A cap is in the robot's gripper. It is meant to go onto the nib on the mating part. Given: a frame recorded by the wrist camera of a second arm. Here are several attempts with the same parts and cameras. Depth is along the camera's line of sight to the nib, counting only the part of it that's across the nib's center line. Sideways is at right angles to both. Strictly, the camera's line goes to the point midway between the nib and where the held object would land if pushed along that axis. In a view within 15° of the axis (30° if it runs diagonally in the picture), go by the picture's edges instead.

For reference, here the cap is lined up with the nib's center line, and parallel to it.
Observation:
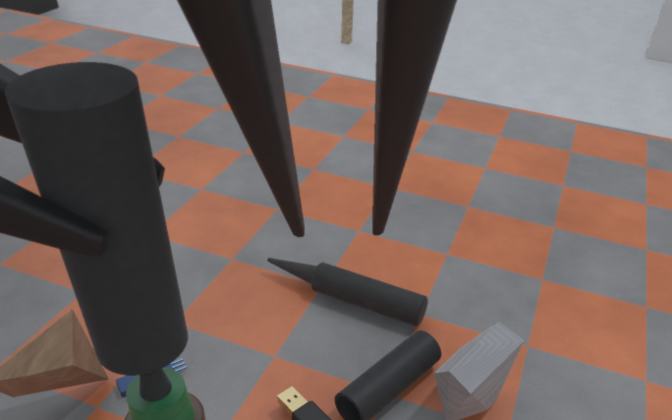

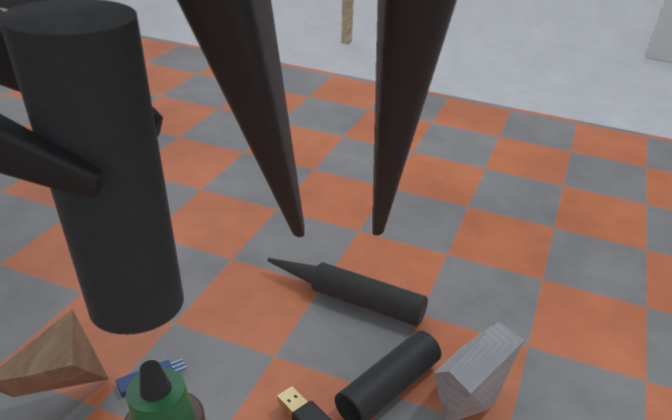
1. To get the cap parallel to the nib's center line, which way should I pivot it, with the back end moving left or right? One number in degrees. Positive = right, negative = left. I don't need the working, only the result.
-1

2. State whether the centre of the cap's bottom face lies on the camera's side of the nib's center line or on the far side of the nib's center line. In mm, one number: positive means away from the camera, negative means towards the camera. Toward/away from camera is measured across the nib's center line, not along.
+2.1

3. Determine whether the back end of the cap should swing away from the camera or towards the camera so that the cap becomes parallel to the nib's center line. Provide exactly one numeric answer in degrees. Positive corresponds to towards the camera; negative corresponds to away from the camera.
+1

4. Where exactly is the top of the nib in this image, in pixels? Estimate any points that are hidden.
(149, 367)

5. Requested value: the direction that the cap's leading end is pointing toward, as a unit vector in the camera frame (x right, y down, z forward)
[-0.06, 0.78, 0.62]

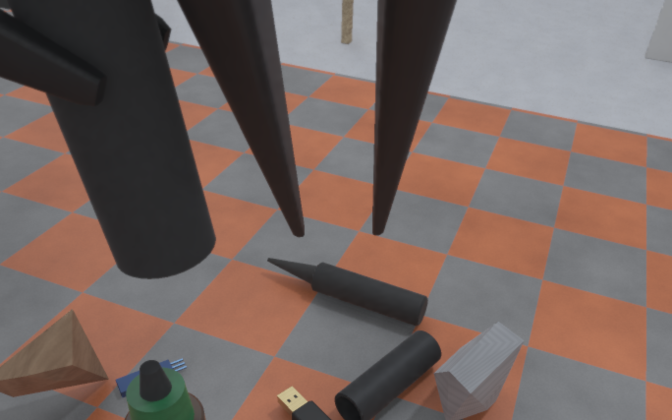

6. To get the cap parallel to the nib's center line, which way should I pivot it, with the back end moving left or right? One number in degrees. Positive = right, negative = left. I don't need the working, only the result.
+6

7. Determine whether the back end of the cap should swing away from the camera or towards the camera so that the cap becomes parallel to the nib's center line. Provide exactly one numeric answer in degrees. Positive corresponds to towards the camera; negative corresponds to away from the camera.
+4

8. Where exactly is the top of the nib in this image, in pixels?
(149, 367)

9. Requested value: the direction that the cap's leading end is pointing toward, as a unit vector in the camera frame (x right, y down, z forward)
[0.07, 0.78, 0.62]

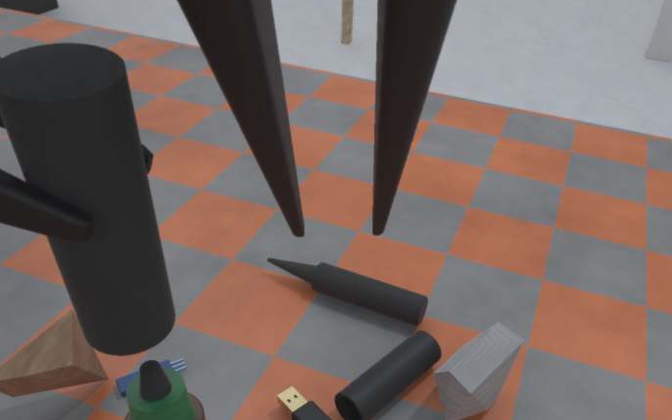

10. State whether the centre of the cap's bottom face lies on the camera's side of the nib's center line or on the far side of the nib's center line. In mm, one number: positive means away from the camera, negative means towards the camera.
+4.0

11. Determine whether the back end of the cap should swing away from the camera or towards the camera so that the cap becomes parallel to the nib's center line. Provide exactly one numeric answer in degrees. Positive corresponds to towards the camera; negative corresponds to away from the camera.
-5

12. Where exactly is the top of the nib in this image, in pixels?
(149, 367)

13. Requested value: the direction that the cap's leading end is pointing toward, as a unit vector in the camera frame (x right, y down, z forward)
[-0.08, 0.72, 0.69]

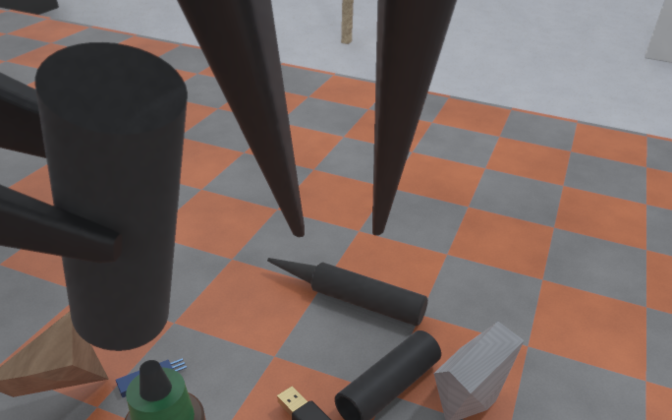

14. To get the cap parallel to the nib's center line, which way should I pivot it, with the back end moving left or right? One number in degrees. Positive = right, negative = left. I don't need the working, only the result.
-7

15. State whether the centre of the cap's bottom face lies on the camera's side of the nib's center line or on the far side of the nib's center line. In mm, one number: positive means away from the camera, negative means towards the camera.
+2.3

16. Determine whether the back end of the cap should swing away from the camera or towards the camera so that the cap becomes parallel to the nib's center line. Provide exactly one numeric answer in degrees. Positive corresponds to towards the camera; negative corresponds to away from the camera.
-18

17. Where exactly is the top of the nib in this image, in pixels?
(149, 367)

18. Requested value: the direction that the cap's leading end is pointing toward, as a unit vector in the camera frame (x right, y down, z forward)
[-0.29, 0.58, 0.76]

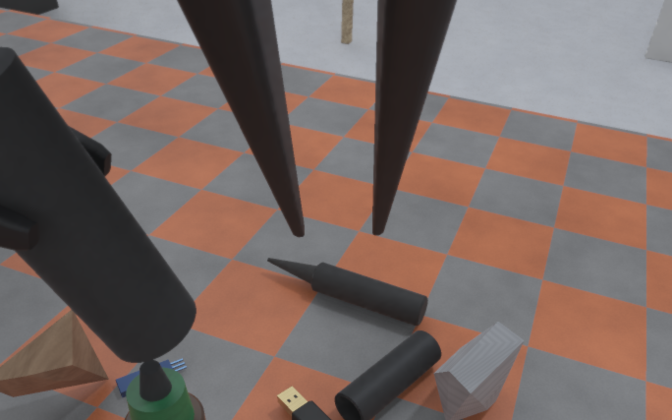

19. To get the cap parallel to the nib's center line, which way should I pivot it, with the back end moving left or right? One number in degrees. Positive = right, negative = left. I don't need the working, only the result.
+19

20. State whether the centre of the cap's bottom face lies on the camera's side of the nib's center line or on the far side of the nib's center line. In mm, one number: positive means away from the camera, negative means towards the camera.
-1.6

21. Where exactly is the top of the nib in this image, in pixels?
(149, 367)

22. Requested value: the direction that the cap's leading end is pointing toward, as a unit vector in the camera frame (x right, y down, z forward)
[0.25, 0.66, 0.70]

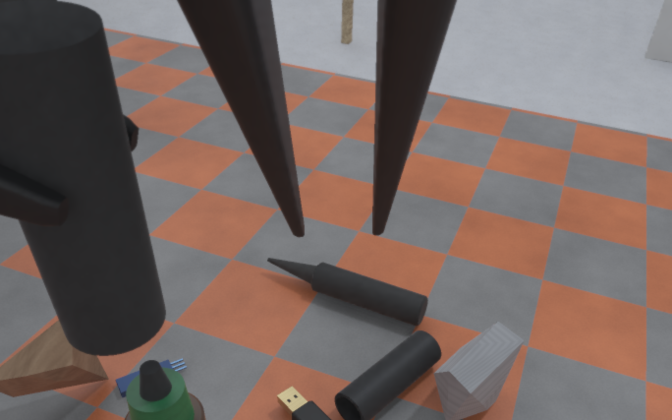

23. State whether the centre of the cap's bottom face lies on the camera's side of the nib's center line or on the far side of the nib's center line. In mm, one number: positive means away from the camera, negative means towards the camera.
-2.9

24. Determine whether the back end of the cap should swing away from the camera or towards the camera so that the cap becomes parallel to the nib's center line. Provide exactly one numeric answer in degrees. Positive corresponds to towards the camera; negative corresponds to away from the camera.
-3

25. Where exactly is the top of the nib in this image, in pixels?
(149, 367)

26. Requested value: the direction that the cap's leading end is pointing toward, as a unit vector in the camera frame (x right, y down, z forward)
[-0.07, 0.73, 0.68]

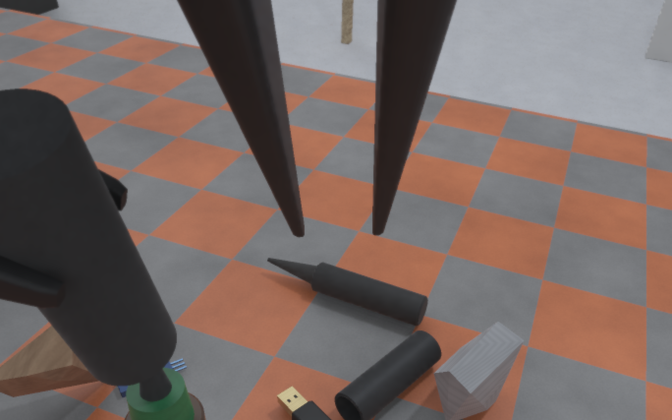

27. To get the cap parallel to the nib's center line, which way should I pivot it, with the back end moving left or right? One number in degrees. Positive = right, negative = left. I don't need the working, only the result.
+9

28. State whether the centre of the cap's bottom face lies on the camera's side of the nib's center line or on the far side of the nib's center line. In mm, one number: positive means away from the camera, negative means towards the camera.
-1.4

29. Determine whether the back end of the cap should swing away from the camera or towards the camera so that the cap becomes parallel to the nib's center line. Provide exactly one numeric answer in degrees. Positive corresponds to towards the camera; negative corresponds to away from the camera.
-11

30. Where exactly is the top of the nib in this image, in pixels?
(149, 367)

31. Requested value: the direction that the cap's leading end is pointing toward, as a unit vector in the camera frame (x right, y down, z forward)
[0.00, 0.59, 0.80]
